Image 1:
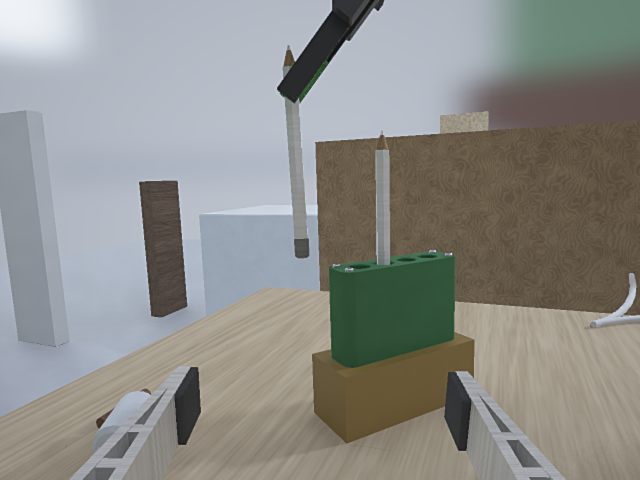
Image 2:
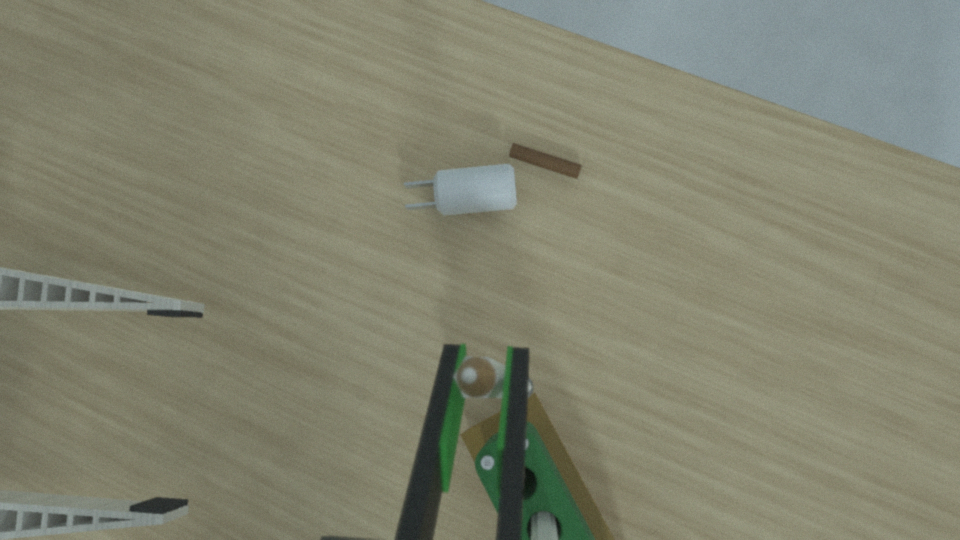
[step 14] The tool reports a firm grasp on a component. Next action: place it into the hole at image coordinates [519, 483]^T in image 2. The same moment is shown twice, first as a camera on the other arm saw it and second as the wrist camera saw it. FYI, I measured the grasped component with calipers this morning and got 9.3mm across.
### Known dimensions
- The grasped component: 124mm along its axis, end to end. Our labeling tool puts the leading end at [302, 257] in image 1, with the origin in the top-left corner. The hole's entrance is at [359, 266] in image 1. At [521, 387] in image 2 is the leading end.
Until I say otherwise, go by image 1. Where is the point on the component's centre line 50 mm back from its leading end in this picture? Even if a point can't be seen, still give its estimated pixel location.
[297, 176]
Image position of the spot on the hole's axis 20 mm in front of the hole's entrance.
[359, 234]
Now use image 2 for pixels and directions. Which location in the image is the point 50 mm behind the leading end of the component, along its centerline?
[507, 384]
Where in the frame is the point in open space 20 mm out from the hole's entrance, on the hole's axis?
[518, 492]
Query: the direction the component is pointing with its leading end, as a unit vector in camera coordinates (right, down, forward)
[0.14, 0.19, 0.97]
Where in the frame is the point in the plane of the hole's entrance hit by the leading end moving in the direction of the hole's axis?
[521, 386]
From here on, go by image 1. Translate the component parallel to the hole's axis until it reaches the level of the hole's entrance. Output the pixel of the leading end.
[302, 268]
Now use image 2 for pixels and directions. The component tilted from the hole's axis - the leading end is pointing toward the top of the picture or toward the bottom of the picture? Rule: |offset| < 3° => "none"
none
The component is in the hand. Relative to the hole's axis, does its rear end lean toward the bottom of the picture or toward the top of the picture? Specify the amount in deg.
up, 1°
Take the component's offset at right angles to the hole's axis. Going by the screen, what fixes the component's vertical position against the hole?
Bring it lower
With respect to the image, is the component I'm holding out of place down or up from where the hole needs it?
up
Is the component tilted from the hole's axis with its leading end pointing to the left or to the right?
right
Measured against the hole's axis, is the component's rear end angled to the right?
no
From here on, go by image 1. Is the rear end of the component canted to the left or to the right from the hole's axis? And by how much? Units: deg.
left, 1°
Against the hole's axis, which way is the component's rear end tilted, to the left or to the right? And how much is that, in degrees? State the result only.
left, 1°
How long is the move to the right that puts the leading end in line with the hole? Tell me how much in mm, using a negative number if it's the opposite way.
+35.6
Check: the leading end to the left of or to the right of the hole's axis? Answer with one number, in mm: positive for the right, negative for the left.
-35.6
